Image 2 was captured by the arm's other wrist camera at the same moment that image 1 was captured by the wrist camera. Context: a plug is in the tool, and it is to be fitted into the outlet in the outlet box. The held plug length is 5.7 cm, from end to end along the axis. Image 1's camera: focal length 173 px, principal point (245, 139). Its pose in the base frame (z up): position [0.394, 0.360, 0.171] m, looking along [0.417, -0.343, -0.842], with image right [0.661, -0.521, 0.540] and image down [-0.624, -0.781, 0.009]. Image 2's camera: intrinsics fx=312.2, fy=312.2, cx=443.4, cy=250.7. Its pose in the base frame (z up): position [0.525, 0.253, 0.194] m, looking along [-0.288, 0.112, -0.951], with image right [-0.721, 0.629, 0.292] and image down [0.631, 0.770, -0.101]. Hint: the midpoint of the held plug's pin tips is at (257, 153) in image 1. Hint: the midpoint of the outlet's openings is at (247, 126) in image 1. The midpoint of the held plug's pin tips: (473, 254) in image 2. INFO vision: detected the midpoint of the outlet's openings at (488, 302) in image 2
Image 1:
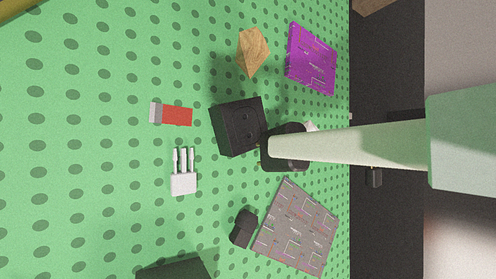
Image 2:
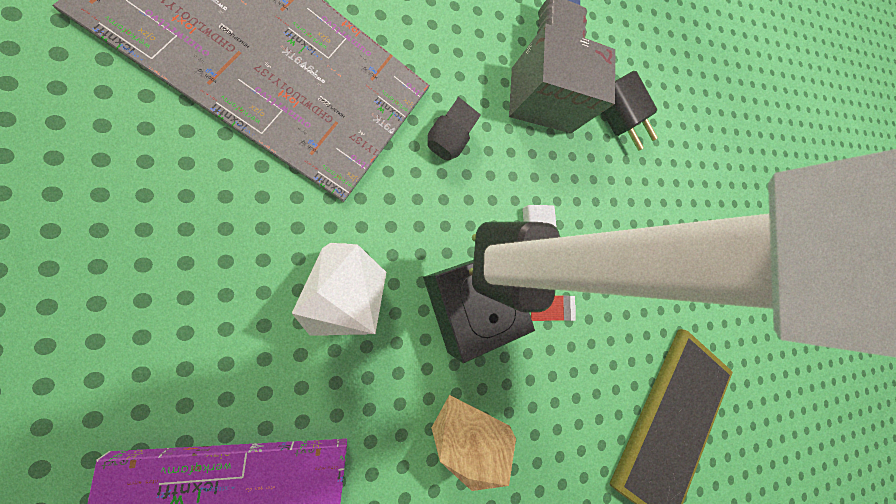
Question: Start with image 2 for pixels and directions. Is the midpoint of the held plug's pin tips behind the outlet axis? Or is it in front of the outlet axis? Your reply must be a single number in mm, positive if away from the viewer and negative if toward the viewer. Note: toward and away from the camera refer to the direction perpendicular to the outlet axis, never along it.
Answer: -9.7
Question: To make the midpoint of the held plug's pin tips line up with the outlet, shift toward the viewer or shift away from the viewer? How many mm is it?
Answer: away, 9.7 mm
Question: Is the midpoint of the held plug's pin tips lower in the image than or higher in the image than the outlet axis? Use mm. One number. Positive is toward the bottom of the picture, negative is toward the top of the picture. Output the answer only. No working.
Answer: -27.3
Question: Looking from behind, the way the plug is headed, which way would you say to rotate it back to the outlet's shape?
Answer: Counterclockwise.
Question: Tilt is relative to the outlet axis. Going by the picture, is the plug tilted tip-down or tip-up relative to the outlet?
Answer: tip-up
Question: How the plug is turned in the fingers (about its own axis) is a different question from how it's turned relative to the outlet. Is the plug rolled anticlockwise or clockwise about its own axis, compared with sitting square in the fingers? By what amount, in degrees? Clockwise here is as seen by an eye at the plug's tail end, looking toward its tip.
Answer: anticlockwise, 1°
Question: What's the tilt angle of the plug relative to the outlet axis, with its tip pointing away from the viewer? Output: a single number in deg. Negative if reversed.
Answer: -5
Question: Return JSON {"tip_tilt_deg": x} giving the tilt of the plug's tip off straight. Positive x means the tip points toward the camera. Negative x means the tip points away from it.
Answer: {"tip_tilt_deg": 5}
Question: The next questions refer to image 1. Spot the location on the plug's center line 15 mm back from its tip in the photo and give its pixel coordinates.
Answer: (266, 152)
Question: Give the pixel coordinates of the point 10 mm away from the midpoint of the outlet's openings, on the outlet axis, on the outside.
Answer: (253, 125)
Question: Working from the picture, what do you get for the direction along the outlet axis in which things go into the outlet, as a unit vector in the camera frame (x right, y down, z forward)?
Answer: [-0.54, -0.01, 0.84]
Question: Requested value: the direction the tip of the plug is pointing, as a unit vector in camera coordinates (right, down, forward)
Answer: [-0.46, 0.18, 0.87]
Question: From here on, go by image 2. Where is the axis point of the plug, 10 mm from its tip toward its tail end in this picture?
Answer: (482, 256)
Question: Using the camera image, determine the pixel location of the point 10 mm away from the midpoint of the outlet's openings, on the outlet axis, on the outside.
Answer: (496, 303)
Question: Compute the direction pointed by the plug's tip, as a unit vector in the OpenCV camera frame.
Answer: [-0.37, -0.08, 0.93]
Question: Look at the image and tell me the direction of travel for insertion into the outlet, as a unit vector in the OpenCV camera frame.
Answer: [-0.29, 0.10, 0.95]
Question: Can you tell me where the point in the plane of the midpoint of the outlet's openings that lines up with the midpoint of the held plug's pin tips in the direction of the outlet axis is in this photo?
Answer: (470, 255)
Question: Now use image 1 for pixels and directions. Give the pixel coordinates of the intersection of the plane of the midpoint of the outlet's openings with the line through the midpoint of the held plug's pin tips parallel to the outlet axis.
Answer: (255, 153)
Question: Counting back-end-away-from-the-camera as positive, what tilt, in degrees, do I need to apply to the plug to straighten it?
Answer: 5 degrees
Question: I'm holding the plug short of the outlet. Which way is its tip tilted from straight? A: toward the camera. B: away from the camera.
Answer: B
